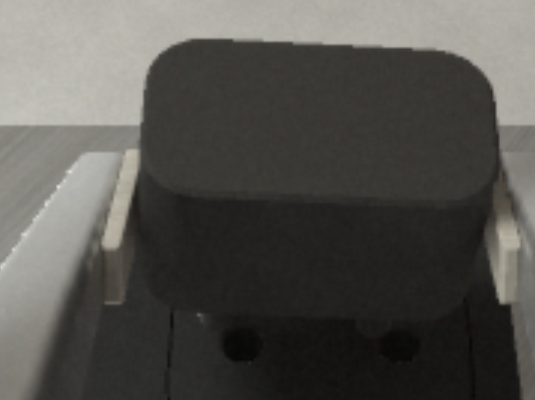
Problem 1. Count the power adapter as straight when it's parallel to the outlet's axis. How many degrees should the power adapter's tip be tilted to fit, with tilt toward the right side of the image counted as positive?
4°
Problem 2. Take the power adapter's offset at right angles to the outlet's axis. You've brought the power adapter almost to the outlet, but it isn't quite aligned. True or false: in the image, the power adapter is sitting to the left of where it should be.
True
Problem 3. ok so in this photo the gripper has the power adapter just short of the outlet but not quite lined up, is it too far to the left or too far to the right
too far to the left
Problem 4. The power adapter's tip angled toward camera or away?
away
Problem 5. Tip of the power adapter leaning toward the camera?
No
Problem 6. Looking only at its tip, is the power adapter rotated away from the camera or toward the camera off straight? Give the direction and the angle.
Away from the camera, 8°
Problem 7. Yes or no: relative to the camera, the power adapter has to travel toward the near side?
Yes
